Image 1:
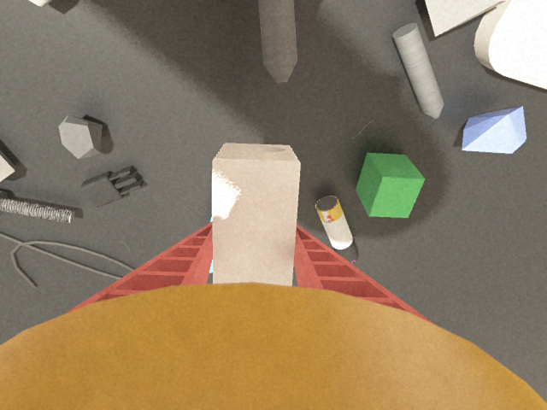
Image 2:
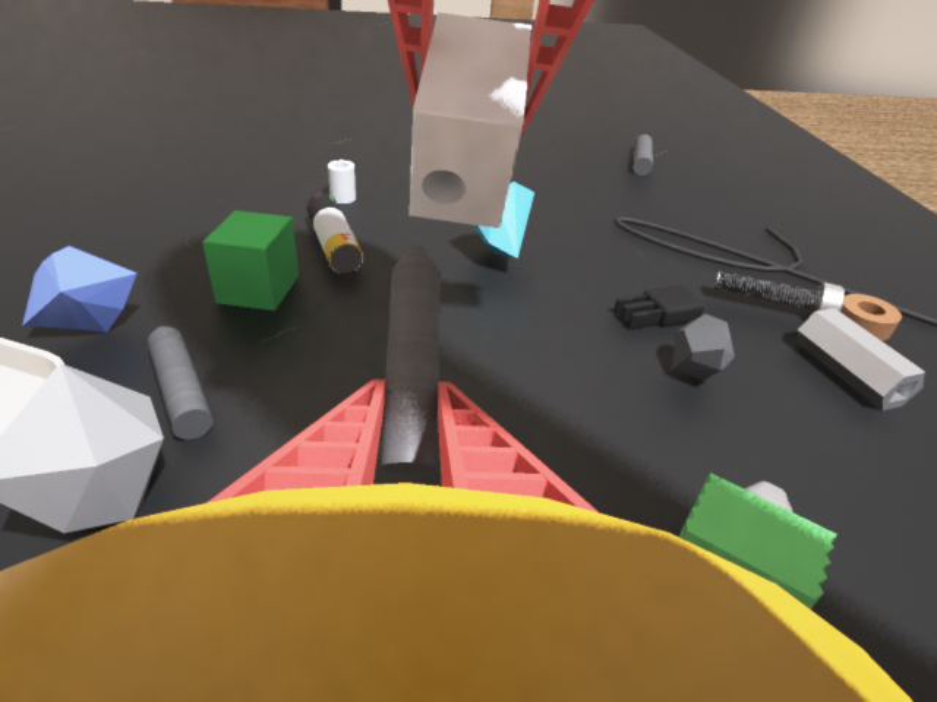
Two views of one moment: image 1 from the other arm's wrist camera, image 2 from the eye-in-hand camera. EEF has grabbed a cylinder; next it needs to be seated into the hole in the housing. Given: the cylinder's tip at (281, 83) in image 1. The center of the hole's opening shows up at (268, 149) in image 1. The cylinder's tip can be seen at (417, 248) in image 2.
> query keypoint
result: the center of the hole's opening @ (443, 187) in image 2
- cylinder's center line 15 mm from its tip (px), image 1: (279, 44)
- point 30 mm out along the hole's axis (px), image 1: (271, 74)
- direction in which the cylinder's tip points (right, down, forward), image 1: [0.08, 0.99, 0.13]
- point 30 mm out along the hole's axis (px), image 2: (430, 258)
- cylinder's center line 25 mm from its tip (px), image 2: (414, 325)
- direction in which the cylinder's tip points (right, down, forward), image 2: [0.01, -0.91, 0.42]
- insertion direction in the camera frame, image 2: [0.12, -0.82, 0.56]
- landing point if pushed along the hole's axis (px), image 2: (430, 186)
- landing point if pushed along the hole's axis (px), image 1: (278, 149)

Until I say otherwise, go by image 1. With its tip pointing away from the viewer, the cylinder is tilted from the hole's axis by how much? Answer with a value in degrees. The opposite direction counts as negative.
-9

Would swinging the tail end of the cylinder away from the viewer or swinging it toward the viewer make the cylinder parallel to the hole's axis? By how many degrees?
toward, 9°

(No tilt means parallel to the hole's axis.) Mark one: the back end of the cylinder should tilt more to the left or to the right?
right

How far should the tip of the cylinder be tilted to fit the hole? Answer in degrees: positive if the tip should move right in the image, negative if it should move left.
-7°

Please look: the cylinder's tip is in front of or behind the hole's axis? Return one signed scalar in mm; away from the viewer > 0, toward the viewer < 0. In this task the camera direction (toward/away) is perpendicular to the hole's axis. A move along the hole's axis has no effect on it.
0
